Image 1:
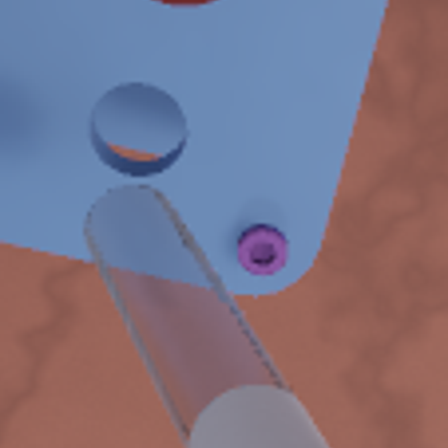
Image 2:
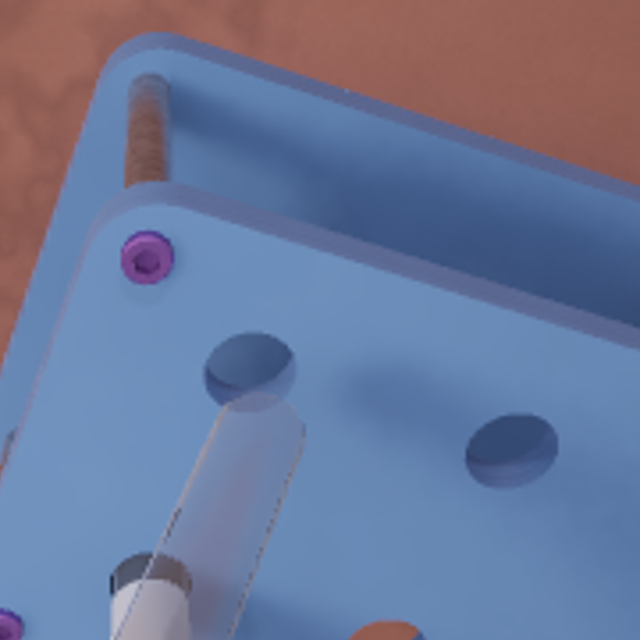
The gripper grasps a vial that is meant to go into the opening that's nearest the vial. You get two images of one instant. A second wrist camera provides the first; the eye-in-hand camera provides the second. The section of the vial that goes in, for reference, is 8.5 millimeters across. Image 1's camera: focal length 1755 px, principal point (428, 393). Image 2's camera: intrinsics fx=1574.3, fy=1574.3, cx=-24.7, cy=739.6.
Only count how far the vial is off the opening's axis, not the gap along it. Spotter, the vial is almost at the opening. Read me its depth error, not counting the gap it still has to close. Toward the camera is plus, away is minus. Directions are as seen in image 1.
-3.7 mm
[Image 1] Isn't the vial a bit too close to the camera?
No
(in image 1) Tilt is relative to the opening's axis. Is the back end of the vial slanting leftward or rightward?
It slants rightward.
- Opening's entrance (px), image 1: (138, 130)
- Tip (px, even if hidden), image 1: (130, 225)
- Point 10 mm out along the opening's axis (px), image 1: (130, 162)
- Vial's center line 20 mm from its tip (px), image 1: (179, 314)
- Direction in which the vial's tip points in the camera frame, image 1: [-0.34, -0.43, 0.84]
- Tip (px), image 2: (261, 430)
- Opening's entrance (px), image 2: (250, 373)
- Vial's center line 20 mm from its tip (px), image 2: (210, 551)
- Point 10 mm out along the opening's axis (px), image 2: (254, 428)
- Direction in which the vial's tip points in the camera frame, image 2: [0.34, -0.64, 0.69]
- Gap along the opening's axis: 16.1 mm
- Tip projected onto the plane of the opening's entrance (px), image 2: (253, 339)
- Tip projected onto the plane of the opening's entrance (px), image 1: (141, 168)
